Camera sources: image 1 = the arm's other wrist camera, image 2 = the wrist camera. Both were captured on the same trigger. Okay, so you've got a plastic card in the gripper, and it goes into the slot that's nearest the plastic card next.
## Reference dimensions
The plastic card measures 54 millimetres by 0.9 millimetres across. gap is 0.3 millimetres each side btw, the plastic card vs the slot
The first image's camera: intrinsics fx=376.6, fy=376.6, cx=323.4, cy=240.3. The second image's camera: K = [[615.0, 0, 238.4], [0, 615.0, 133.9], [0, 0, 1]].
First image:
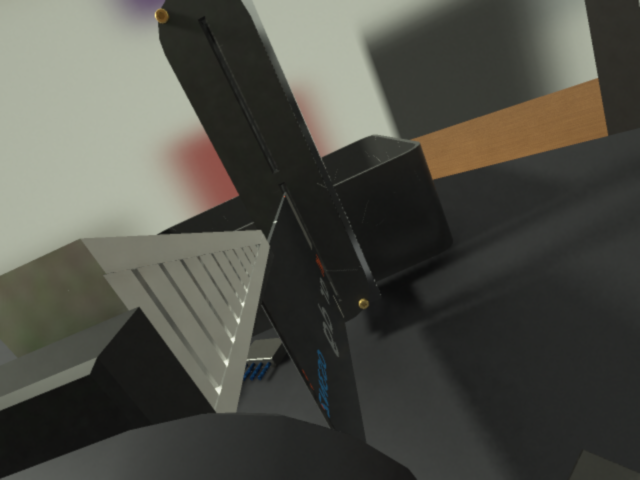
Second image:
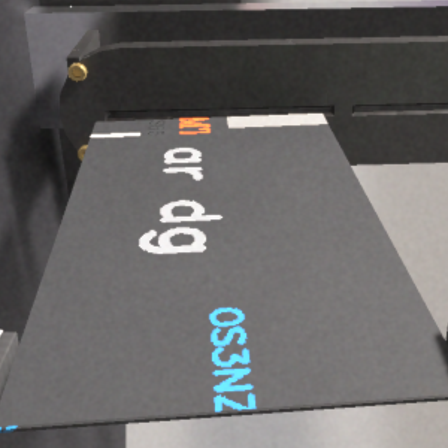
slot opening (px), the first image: [311, 245]
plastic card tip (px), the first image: [314, 253]
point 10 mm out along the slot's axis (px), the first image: [311, 255]
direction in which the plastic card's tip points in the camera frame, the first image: [-0.04, -0.30, 0.95]
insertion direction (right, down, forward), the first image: [-0.03, -0.33, 0.94]
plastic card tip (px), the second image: [210, 119]
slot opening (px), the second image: [220, 113]
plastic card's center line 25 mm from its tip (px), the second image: [214, 166]
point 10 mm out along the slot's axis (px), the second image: [221, 129]
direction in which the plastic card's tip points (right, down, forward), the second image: [-0.08, -0.41, 0.91]
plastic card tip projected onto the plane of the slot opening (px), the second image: [210, 114]
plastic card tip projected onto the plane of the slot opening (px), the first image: [314, 250]
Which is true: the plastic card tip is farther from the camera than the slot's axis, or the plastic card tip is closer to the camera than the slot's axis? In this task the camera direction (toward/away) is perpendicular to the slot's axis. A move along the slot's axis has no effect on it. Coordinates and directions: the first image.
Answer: farther
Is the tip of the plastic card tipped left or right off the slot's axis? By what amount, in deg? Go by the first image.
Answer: 0 degrees
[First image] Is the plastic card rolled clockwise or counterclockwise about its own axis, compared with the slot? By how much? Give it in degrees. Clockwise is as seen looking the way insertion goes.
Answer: 0 degrees
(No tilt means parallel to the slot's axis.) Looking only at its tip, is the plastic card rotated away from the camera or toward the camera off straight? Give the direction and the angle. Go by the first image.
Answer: Away from the camera, 2°
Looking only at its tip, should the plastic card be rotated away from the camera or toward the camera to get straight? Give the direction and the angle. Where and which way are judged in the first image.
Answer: Toward the camera, 2°
